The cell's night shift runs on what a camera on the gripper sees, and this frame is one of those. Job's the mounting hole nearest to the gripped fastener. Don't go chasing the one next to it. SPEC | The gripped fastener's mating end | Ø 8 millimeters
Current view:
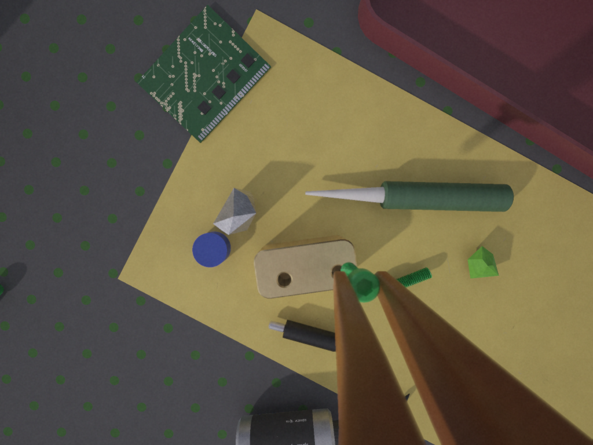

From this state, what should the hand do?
Shift the gripped fastener 1 mm left and 7 mm down in the image. Then push it straight in.
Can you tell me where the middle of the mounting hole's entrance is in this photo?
(338,272)
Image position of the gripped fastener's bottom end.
(348,269)
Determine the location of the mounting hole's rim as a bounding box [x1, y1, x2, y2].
[331, 265, 345, 279]
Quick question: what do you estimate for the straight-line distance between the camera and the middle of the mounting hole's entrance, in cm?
19.3 cm
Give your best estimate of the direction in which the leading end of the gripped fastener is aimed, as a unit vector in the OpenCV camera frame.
[-0.02, -0.04, 1.00]
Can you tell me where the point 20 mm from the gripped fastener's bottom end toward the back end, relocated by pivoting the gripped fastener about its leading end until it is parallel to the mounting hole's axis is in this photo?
(355,278)
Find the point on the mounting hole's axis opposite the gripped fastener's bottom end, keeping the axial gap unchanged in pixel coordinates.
(346,284)
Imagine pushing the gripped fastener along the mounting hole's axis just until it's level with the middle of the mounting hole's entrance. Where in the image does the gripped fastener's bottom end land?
(340,260)
